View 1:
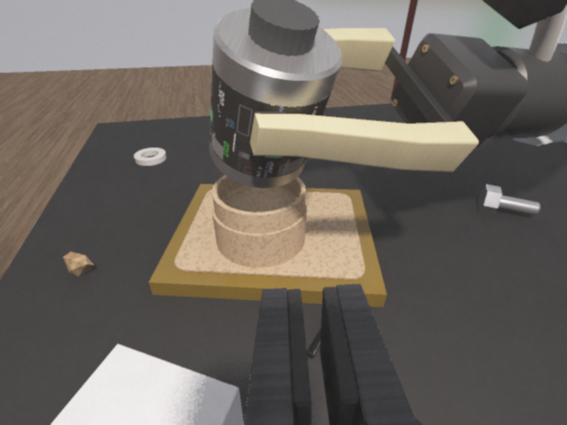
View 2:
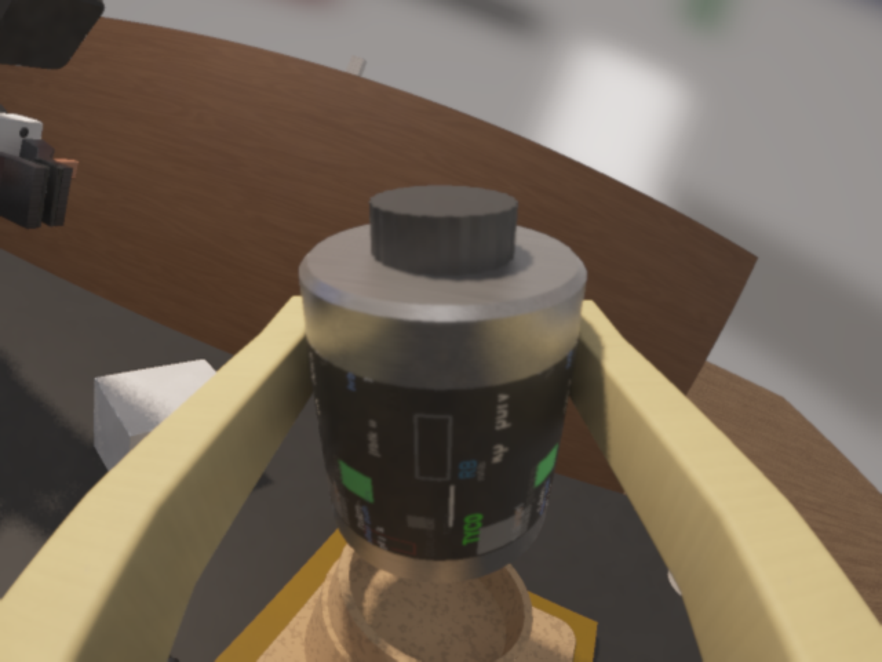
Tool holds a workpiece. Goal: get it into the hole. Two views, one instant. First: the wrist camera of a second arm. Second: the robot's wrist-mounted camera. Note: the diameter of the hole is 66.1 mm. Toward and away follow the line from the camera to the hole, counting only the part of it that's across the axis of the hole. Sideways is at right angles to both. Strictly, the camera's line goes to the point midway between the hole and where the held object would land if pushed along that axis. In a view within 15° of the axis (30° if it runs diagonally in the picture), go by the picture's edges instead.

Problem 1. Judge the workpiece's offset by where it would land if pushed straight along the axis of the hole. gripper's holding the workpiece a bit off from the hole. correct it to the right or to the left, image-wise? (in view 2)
to the right
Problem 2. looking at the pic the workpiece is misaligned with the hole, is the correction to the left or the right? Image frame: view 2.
to the right
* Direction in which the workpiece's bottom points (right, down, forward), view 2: [0.00, 0.89, 0.45]
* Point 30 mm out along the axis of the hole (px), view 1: (257, 153)
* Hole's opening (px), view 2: (440, 588)
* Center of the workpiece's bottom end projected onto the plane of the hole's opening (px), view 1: (259, 198)
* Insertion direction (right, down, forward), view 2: [-0.36, 0.87, 0.34]
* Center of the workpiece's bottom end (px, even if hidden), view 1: (258, 153)
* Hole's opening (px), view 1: (259, 188)
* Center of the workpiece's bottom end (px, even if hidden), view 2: (439, 500)
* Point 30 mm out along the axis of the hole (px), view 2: (475, 533)
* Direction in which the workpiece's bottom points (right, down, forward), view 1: [-0.21, 0.58, 0.79]
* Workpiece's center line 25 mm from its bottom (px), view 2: (440, 438)
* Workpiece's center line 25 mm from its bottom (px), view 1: (263, 124)
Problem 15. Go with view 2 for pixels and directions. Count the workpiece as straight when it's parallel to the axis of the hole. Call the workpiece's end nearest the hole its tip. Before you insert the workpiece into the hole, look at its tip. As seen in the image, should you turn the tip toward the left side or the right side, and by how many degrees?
The left side, 17 degrees
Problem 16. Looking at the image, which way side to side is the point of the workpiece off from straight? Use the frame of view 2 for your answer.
Right
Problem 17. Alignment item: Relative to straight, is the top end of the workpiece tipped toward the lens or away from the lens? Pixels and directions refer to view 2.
The top end is tipped 13° toward the lens.
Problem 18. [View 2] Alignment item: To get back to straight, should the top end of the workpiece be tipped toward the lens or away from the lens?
The top end should be tipped 13° away from the lens.
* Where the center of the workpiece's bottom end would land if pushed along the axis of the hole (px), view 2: (400, 572)
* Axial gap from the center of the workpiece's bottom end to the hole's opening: 37 mm
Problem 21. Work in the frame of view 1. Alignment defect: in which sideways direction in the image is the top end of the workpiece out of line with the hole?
Right
